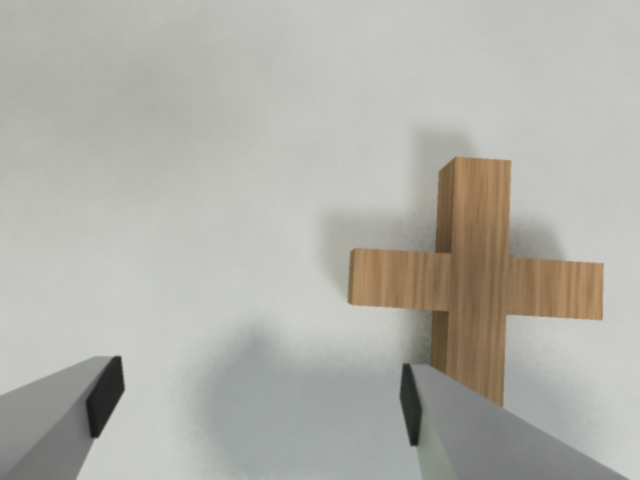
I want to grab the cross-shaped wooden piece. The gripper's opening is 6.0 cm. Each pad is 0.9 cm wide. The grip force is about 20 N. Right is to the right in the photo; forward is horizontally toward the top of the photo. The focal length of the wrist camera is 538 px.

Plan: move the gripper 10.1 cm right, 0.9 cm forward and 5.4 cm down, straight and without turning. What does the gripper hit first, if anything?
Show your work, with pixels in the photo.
Path of the gripper's tip: [262, 376] to [591, 315]
Height above the table: 10.1 cm to 4.7 cm
Nothing is in the way.
Answer: Nothing

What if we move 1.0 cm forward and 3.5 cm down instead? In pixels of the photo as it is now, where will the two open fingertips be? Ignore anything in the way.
[167, 316] and [380, 322]
